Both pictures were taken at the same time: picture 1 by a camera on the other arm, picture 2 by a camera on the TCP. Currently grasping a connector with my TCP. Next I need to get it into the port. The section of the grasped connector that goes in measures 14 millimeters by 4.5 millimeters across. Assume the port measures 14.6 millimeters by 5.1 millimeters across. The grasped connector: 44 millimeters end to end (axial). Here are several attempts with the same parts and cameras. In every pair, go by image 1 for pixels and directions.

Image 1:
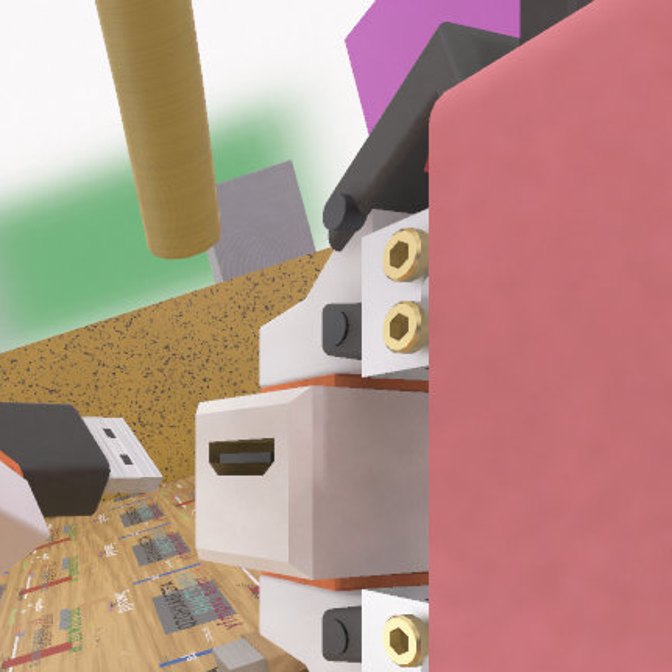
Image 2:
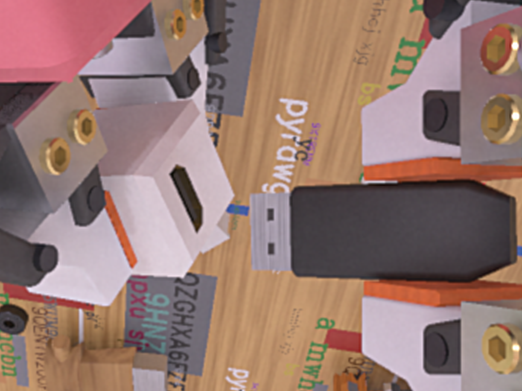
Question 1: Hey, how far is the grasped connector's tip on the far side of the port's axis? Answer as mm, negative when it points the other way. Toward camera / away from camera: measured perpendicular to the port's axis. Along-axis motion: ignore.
8.6
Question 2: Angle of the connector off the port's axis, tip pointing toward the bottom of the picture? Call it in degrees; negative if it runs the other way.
-1
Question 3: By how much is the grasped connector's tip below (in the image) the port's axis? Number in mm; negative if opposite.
0.2
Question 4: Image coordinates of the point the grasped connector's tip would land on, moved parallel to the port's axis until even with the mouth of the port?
[203, 459]
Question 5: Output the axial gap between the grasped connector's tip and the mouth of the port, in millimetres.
11.4 mm

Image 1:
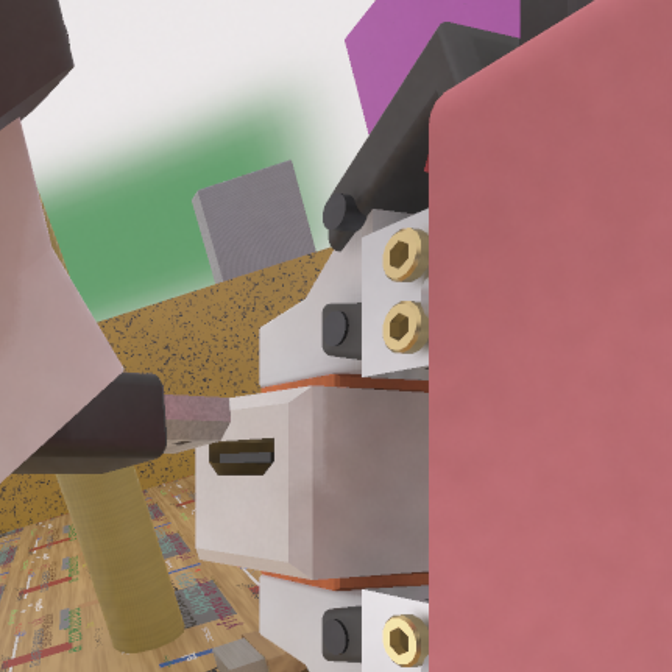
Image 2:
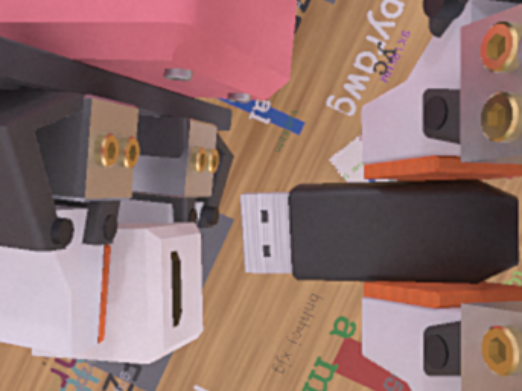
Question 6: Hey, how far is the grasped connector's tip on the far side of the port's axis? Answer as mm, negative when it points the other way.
-10.9
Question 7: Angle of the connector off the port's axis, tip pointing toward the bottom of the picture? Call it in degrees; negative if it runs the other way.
0
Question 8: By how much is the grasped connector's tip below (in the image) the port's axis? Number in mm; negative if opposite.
-3.6
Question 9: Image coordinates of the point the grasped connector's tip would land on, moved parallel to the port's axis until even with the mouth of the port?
[294, 432]
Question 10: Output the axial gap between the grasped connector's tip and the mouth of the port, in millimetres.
15.0 mm

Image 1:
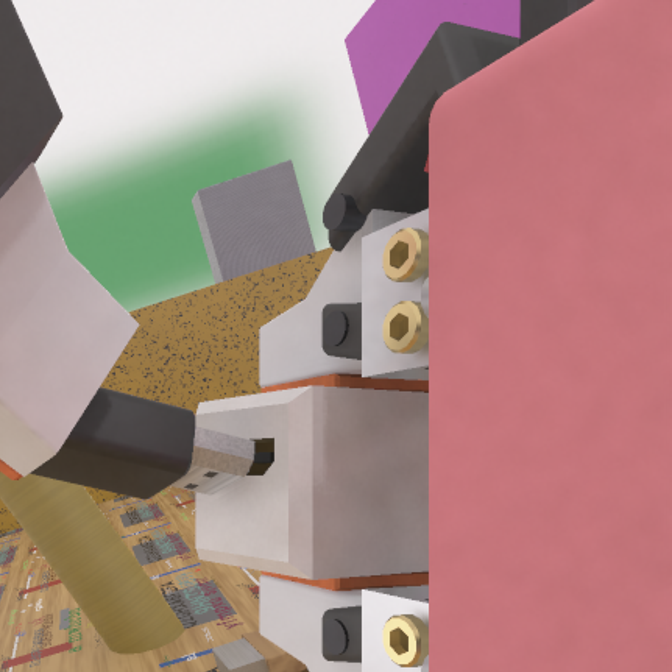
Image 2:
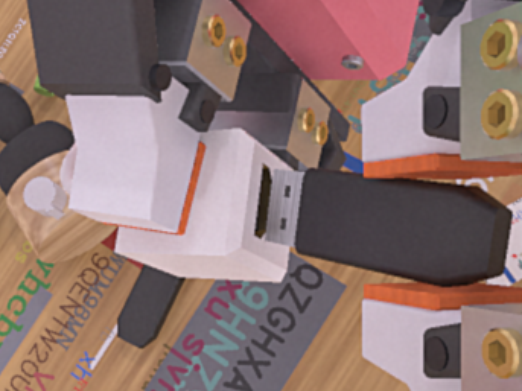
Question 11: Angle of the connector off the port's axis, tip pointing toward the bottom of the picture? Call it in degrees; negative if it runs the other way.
12
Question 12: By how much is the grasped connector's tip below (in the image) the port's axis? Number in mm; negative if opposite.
2.0
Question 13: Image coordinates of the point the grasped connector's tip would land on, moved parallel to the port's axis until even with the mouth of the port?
[239, 472]
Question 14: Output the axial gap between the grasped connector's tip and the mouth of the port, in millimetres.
1.6 mm
